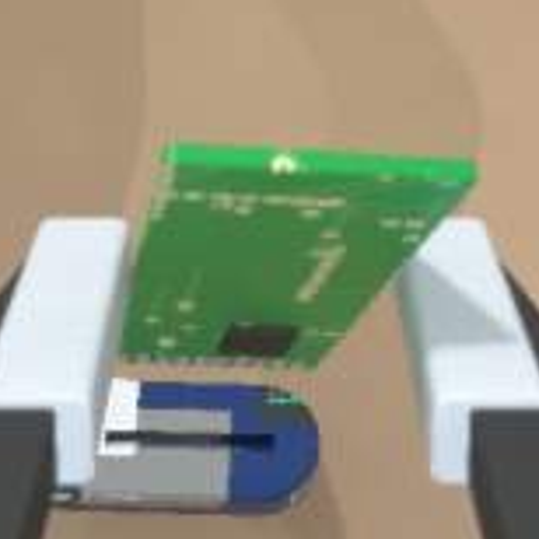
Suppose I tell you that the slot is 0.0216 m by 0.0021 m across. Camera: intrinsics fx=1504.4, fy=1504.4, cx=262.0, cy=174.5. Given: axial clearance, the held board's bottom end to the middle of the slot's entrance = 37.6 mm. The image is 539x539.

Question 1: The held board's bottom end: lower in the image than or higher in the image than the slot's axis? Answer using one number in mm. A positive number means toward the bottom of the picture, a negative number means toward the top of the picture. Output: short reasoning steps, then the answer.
Leading end at x=213, y=359, slot at x=189, y=440
Gap along the axis ≈ 37.6 mm
Pushed straight in, it lands at x=222, y=442
Its miss has a component of 2.2 px toward the bottom of the picture
Scale that way ≈ 7.78 px/mm
Offset = 2.2 / 7.78 = 0.3 mm
Answer: 0.3
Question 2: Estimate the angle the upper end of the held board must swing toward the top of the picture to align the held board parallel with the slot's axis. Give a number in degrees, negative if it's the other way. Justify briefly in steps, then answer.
Leading end at x=213, y=359
50 mm back along its center line: x=296, y=211
If it were straight, that would be at x=191, y=167
The difference has a component of 40.1 px toward the bottom of the picture
At about 12.59 px/mm, that's 40.1 / 12.59 = 3.2 mm
Its upper end leans asin(3.2 / 50) = 4° that way, so its leading end points toward the top of the picture
Answer: 4
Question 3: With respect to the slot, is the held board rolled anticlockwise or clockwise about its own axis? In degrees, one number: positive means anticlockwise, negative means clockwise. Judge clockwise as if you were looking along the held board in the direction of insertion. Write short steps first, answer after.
Across its leading end, its midline runs from x=111, y=355 to x=312, y=363
Matched to the slot, that would run from x=111, y=352 to x=312, y=366
So it's rolled about 2° anticlockwise
Answer: 2
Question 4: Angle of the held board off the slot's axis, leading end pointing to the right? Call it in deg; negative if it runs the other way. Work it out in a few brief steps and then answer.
Leading end at x=213, y=359
50 mm back along its center line: x=296, y=211
If it were straight, that would be at x=191, y=167
The difference has a component of 105.0 px to the right
At about 13.64 px/mm, that's 105.0 / 13.64 = 7.7 mm
Its upper end leans asin(7.7 / 50) = 9° that way, so its leading end points to the left
Answer: -9
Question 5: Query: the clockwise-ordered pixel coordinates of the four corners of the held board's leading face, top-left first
x=111, y=347, x=312, y=355, x=312, y=370, x=111, y=362
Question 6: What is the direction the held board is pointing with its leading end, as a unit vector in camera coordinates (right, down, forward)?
[-0.15, 0.33, 0.93]
